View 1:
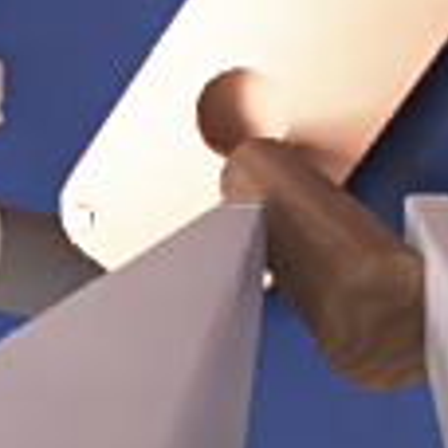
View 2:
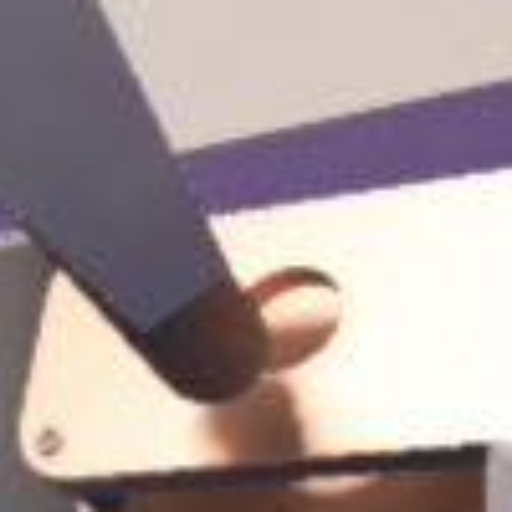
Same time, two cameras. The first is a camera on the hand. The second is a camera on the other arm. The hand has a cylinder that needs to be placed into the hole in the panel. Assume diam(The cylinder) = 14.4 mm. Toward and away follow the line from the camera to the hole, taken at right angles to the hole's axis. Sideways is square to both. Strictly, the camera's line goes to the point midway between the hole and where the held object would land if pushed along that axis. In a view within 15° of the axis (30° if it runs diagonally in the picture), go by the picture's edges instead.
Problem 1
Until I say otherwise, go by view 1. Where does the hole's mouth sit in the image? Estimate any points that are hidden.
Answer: (241, 115)
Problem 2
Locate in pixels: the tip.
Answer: (264, 182)
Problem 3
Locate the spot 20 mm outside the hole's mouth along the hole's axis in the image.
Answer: (223, 137)
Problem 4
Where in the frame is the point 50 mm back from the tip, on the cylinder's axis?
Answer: (345, 273)
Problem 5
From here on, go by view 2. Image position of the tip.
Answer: (211, 347)
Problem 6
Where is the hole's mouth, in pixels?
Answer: (284, 318)
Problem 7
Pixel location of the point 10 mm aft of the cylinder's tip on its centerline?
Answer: (188, 318)
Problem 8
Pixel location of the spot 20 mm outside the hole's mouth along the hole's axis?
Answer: (220, 224)
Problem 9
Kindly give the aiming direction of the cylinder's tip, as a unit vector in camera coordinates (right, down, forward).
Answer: [0.30, 0.34, 0.89]
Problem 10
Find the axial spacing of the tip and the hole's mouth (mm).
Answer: 8.6 mm
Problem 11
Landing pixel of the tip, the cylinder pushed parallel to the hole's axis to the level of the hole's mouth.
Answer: (239, 384)
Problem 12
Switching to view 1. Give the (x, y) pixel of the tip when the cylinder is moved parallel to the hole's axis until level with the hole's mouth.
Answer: (269, 170)
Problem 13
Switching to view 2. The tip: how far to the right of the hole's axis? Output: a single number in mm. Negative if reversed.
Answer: -9.3
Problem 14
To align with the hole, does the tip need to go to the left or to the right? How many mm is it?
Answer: right, 9.3 mm
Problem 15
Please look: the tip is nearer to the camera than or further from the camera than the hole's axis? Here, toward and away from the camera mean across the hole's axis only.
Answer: nearer
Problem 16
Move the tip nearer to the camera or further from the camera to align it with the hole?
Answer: further
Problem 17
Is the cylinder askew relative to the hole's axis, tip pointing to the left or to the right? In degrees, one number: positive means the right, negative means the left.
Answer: 0
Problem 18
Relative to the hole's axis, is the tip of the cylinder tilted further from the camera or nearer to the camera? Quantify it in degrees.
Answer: further, 17 deg
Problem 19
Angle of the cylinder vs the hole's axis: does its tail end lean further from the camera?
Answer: no
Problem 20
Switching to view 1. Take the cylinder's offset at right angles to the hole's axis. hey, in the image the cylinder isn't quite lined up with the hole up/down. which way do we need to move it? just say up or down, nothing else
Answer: up
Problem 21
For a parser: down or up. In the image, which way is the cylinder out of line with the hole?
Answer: down
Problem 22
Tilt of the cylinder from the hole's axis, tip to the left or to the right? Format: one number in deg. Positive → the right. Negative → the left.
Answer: -17
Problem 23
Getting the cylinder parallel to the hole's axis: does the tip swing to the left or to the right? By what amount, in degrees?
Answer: right, 17 deg
